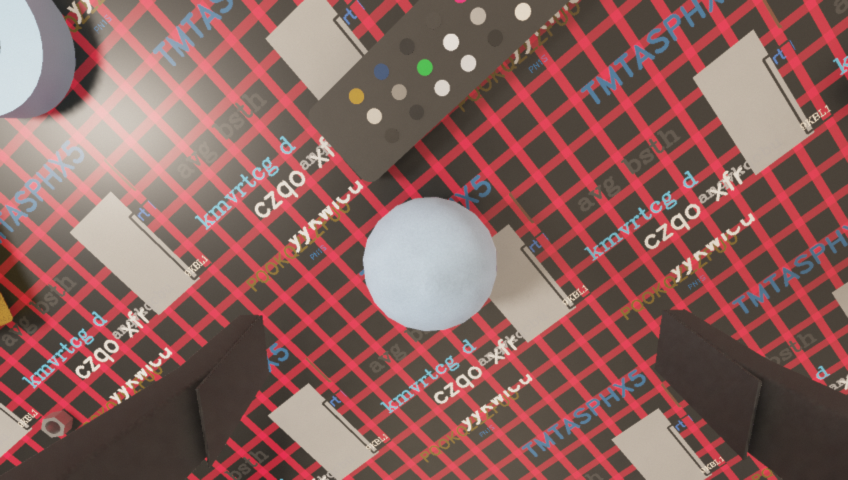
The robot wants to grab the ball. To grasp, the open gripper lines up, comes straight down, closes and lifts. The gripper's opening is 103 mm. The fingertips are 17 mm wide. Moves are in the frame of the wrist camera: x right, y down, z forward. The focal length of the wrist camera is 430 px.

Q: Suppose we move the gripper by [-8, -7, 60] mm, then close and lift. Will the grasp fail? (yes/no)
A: yes

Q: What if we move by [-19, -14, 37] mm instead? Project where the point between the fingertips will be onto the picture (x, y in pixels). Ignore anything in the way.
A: [397, 275]

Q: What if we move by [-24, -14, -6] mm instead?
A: [366, 293]
